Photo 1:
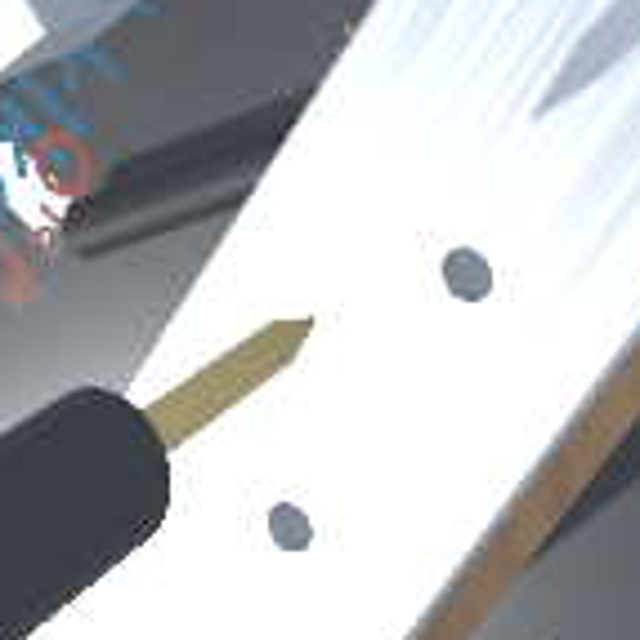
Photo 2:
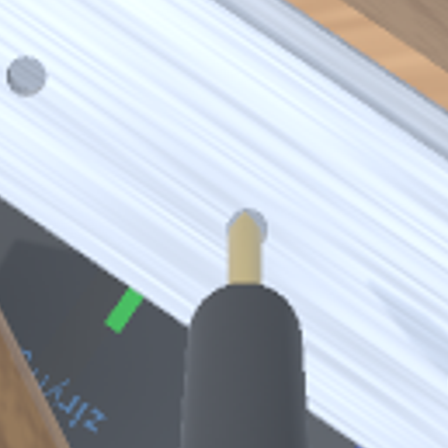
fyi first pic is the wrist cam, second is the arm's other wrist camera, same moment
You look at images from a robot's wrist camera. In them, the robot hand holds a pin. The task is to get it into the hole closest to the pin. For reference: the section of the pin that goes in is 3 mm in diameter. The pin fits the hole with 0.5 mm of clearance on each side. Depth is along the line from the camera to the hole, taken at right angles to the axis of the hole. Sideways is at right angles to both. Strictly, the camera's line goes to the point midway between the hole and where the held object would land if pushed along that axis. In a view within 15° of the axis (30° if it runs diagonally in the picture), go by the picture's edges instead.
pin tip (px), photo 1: [313, 319]
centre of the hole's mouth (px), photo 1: [467, 274]
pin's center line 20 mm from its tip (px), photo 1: [135, 445]
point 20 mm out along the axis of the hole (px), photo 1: [327, 398]
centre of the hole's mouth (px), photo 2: [247, 229]
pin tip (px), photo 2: [244, 214]
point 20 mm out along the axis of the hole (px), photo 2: [238, 328]
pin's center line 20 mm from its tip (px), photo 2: [244, 320]
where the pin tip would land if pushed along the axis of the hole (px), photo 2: [249, 167]
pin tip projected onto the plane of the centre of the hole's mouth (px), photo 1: [389, 258]
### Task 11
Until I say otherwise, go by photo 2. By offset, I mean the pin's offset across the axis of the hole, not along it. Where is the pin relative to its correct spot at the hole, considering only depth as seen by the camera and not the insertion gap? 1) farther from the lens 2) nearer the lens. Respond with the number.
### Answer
2
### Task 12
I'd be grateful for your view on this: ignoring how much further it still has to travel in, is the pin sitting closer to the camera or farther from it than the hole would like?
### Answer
closer
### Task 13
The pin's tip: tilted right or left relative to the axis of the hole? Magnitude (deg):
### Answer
2° left
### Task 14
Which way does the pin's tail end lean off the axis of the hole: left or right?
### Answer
right
